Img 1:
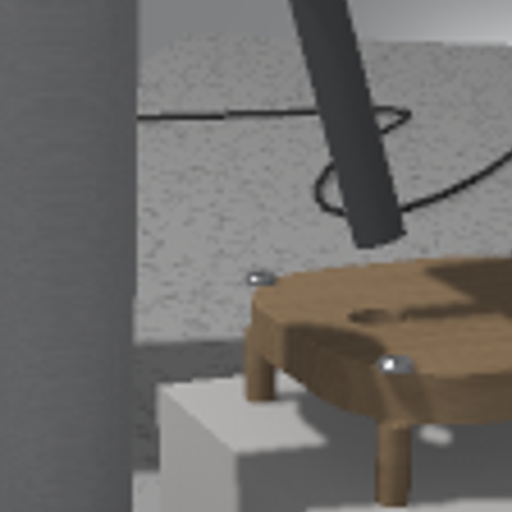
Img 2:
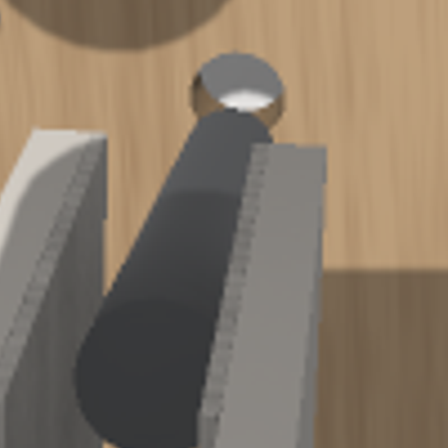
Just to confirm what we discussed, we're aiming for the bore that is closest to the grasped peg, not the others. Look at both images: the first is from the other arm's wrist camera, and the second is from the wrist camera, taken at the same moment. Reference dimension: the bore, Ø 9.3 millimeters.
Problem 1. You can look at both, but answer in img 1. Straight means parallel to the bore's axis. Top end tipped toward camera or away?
toward
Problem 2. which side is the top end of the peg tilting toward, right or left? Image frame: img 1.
left
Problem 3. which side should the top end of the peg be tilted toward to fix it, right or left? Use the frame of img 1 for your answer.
right
